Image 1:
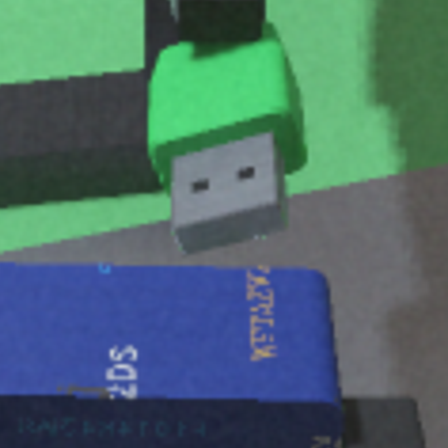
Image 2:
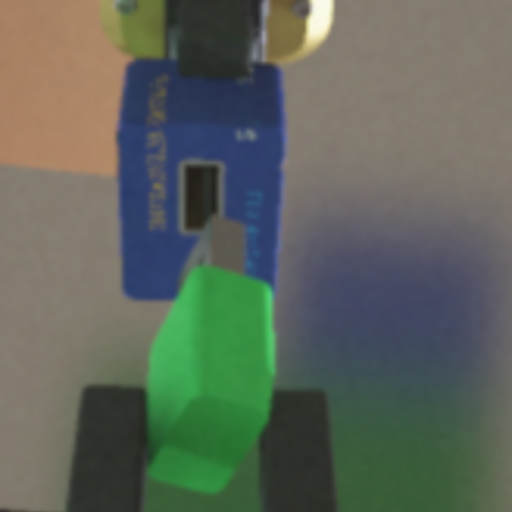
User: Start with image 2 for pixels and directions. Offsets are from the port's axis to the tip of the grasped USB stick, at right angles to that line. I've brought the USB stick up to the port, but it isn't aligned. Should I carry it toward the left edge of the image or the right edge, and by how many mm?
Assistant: The left edge, 2 mm

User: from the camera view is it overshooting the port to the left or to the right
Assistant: to the right

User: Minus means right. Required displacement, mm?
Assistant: 2 mm

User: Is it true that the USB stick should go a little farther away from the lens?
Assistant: Yes

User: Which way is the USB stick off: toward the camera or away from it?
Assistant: Toward the camera, 4 mm.

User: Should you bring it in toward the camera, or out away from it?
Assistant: Out away from it

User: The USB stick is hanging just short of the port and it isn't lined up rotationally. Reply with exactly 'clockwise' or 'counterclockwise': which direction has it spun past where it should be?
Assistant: clockwise

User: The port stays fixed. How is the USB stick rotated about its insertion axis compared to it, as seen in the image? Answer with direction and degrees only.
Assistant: clockwise 20.6 degrees

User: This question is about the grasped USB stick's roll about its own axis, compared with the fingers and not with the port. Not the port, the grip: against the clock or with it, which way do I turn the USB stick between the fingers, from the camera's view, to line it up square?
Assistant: against

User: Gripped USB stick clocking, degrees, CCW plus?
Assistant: -20.6°
